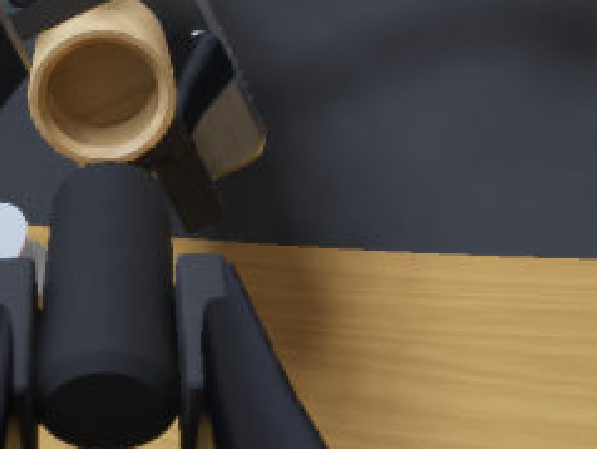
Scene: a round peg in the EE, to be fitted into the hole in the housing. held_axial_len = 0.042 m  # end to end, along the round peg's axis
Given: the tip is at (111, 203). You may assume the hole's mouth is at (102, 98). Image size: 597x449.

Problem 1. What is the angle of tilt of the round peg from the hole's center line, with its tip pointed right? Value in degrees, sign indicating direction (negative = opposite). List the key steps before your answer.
Tip at (111, 203)
30 mm back along its center line: (107, 342)
If it were straight, that would be at (114, 315)
The difference has a component of 8.0 px left
At about 8.29 px/mm, that's 8.0 / 8.29 = 1.0 mm
Its rear end leans asin(1.0 / 30) = 2° that way, so its tip points right
Answer: 2
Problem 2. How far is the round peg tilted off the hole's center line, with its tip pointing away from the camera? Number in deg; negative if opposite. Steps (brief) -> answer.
If it were straight, the round peg would be seen about 27° from end-on
It's seen about 35° from end-on
Its rear end leans 35 - 27 = 8° away from the camera, so its tip points toward the camera
Answer: -8
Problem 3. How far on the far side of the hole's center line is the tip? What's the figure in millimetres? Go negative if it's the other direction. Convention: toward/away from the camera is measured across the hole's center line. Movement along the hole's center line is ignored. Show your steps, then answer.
Tip at (111, 203), hole at (102, 98)
Gap along the axis ≈ 18.6 mm
Pushed straight in, it lands at (109, 152)
Its miss has a component of 54.3 px away from the camera
Scale that way ≈ 5.73 px/mm
Offset = 54.3 / 5.73 = 9.5 mm
Answer: 9.5
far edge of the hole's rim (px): (104, 151)
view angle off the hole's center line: 21°
